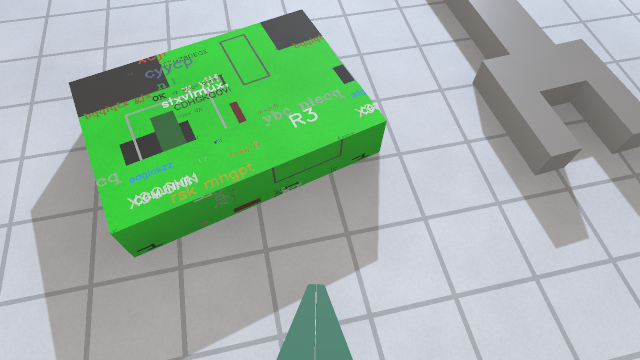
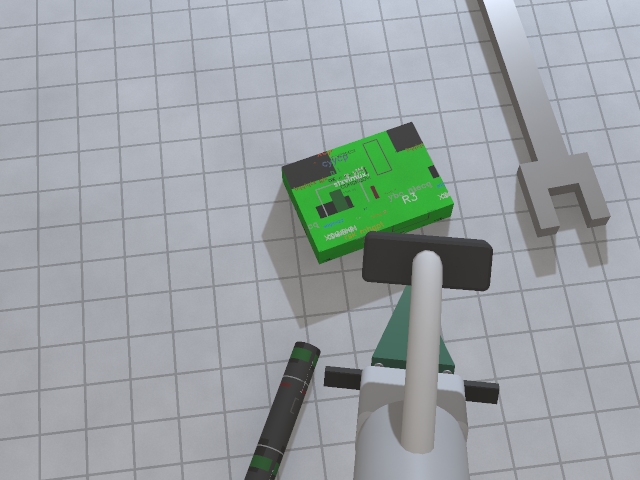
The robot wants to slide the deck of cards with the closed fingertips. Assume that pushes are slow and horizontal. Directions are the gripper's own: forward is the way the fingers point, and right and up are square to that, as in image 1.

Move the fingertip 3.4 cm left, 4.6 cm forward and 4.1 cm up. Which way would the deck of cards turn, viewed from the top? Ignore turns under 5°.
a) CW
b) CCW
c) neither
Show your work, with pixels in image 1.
The push goes from [316, 291] to [226, 121].
In image 1, it goes mostly up.
The center of mass is at [228, 118]. Projected to the push's height, it's at [229, 122].
The push's line passes through the center of mass.
Pushing up, through the center of mass, slides it with almost no turn.
Answer: c

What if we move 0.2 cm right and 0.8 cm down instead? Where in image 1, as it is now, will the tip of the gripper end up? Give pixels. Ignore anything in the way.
[322, 315]

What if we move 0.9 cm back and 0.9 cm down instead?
[315, 340]
